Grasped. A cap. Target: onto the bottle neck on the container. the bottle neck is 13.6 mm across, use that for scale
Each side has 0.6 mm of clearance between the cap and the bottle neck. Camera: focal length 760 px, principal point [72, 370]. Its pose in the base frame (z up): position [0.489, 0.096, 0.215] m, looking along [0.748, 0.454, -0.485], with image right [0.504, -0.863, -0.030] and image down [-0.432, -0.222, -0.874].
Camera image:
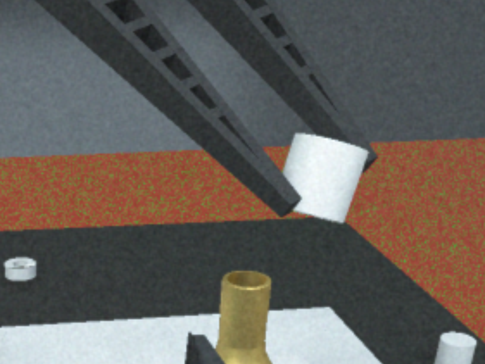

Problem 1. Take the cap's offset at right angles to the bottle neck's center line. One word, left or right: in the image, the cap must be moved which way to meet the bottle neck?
left

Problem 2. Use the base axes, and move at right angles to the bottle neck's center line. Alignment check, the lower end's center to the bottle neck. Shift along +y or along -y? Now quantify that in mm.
+y, 15.7 mm

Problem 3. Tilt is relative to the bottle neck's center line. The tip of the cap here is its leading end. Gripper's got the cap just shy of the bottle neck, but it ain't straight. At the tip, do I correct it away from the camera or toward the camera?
Away

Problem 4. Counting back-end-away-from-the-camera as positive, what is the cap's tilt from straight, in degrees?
17 degrees

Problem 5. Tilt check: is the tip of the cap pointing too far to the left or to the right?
left

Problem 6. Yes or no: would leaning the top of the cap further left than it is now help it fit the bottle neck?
yes

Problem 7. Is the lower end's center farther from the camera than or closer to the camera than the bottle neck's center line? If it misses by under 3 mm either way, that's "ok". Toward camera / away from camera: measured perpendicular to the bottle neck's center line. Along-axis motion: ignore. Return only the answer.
Closer

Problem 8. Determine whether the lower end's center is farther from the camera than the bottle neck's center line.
No

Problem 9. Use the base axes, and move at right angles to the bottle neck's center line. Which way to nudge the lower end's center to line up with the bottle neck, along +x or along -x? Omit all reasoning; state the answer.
+x

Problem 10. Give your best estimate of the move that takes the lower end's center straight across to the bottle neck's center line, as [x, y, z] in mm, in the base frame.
[5.2, 15.7, 0.0]

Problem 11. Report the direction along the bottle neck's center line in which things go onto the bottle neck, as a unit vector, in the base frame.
[0.00, 0.00, -1.00]
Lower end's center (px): [307, 214]
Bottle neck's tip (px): [246, 279]
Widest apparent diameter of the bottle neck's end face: 49 px
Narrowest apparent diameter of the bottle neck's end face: 18 px
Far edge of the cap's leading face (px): [303, 213]
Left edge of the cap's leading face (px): [271, 205]
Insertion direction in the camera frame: [0.03, 0.87, 0.48]
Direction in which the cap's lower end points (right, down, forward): [-0.25, 0.93, 0.26]
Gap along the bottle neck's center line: 22.3 mm
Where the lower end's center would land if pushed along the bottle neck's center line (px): [297, 295]
